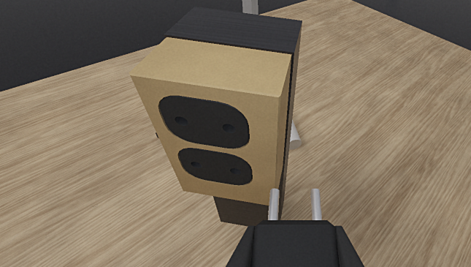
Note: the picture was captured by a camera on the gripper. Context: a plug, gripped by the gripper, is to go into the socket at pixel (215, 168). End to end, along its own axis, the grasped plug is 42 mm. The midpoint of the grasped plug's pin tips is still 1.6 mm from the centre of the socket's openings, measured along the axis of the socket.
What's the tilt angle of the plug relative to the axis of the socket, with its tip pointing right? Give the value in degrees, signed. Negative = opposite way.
-7
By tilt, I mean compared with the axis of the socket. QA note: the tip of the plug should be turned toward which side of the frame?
Right
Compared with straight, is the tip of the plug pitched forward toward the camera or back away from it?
The tip is pitched back away from the camera.
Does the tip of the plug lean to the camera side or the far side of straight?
It leans to the far side, by 3°.
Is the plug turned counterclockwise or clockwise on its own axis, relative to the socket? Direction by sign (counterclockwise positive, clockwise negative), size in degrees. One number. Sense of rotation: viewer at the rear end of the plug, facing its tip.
+4
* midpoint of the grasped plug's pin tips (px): [295, 189]
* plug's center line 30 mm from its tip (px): [295, 264]
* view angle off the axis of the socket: 63°
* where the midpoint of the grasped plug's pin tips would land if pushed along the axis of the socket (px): [295, 186]
